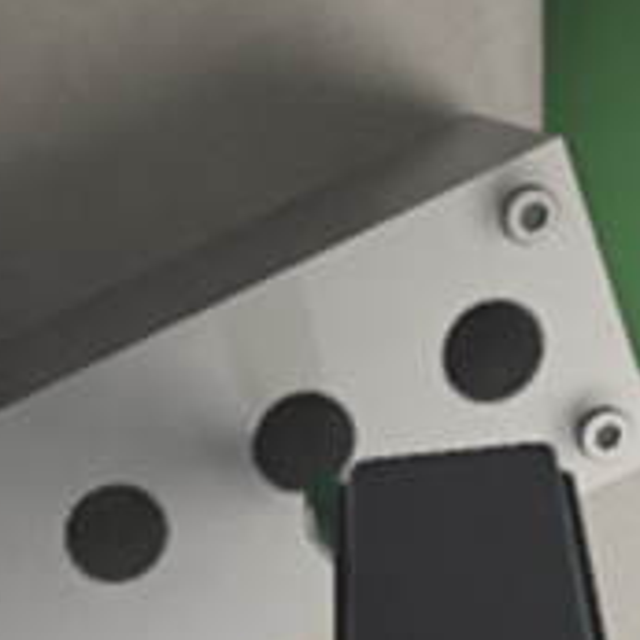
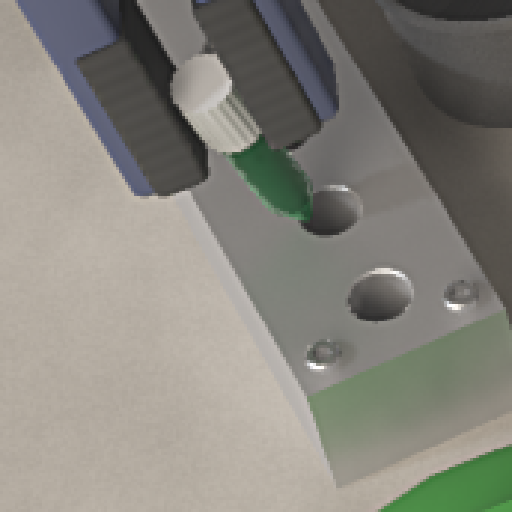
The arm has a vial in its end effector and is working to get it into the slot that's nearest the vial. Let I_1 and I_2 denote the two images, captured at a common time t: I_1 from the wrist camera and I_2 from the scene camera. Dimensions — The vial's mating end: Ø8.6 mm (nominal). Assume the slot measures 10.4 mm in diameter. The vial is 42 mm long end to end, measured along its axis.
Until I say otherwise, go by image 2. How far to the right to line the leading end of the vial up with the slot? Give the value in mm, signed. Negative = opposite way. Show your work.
Leading end at (305,215), slot at (329,210)
Gap along the axis ≈ 0.4 mm
Pushed straight in, it lands at (306,217)
Its miss has a component of 24.1 px to the left
Scale that way ≈ 6.05 px/mm
Offset = 24.1 / 6.05 = 4.0 mm
Answer: 4.0
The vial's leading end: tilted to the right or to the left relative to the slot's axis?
right
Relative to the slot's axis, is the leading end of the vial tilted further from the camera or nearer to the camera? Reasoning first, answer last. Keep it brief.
Leading end at (305,215)
30 mm back along its center line: (233,123)
If it were straight, that would be at (265,91)
The difference has a component of 17.2 px nearer to the camera
At about 4.64 px/mm, that's 17.2 / 4.64 = 3.7 mm
Its rear end leans asin(3.7 / 30) = 7° that way, so its leading end points further from the camera
Answer: further
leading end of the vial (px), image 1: (312,480)
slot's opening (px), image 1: (303,442)
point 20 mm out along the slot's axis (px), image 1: (361,499)
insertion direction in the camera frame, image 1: [-0.16, -0.38, 0.91]
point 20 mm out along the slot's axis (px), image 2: (303,129)
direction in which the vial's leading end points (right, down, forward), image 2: [0.21, 0.33, 0.92]
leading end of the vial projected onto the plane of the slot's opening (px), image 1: (311,479)
